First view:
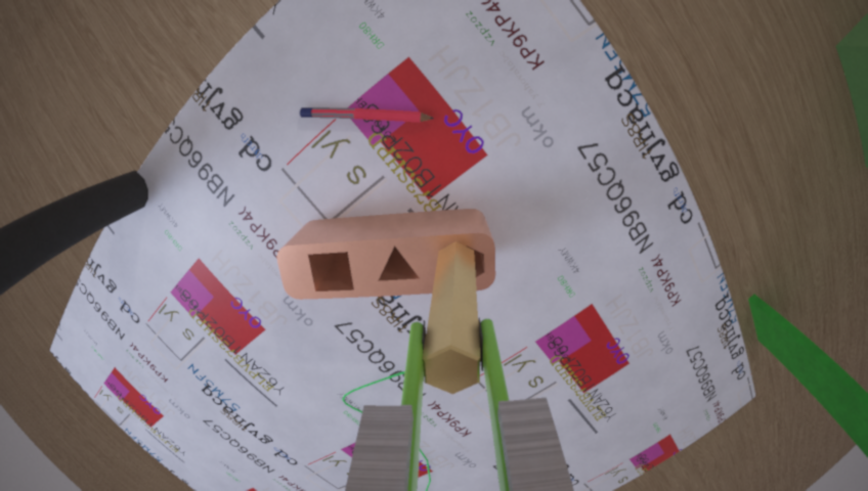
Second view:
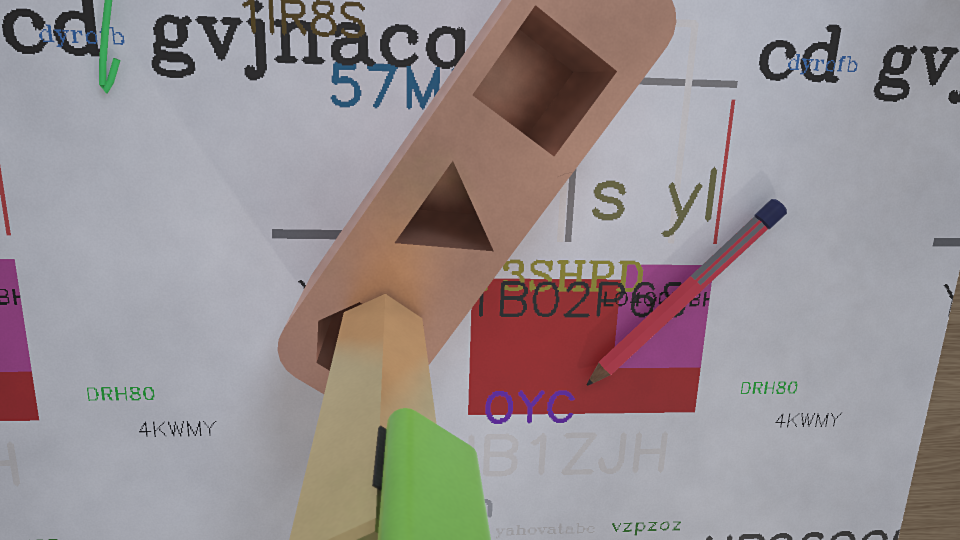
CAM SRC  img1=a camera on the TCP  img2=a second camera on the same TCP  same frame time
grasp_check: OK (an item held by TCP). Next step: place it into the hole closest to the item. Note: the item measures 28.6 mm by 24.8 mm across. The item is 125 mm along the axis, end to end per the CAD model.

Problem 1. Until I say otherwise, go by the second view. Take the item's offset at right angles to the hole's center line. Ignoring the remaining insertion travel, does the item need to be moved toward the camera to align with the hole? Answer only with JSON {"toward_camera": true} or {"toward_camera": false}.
{"toward_camera": false}
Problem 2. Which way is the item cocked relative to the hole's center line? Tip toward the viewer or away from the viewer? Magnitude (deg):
3° away
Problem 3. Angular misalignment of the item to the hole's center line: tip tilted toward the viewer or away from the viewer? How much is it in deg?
3° away
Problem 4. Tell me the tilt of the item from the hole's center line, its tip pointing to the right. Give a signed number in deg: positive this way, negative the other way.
-1
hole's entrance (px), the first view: (467, 264)
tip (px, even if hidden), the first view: (456, 259)
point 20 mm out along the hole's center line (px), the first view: (468, 276)
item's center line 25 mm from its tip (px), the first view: (456, 274)
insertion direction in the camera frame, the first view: [0.02, -0.36, 0.93]
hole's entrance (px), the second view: (356, 344)
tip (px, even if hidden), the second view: (381, 335)
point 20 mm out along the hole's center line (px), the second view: (351, 369)
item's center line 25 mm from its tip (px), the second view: (380, 363)
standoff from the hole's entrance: 1 mm
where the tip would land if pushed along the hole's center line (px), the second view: (381, 334)
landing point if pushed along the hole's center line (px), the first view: (456, 259)
